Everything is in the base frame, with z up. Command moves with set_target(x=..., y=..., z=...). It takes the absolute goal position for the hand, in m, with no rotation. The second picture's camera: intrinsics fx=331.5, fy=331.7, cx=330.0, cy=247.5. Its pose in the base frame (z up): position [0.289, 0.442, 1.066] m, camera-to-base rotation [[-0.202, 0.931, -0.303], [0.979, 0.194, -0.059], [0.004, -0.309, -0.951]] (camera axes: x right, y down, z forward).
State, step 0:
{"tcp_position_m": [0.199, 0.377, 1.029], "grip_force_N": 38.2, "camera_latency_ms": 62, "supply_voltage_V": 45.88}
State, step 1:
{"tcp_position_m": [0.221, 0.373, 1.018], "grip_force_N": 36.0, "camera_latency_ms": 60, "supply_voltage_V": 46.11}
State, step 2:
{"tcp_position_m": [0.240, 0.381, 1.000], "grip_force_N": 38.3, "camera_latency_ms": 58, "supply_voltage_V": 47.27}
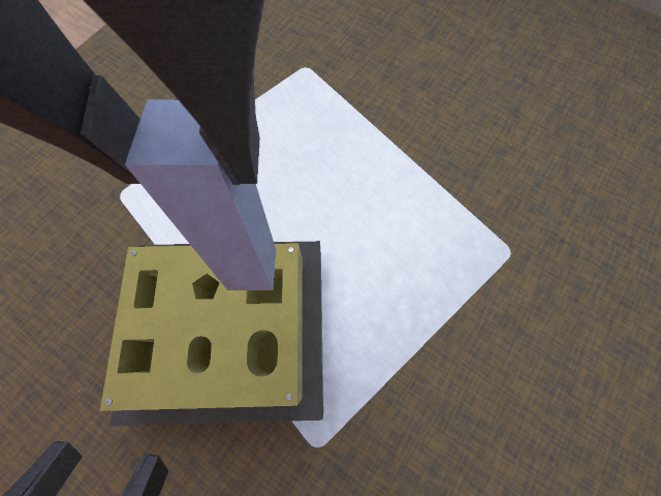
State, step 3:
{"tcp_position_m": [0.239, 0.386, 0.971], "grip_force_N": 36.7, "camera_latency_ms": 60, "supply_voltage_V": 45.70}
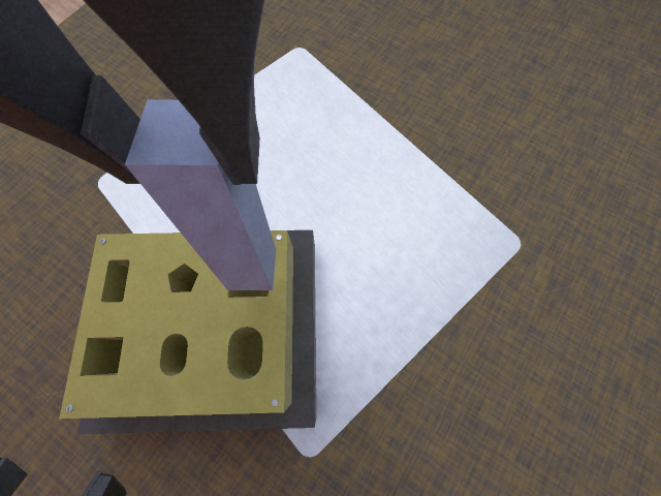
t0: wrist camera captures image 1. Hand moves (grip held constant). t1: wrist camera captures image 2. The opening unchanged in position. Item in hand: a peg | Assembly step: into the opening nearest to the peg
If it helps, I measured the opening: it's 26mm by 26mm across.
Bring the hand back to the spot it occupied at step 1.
set_target(x=0.221, y=0.373, z=1.018)
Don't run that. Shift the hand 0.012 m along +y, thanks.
set_target(x=0.239, y=0.398, z=0.971)
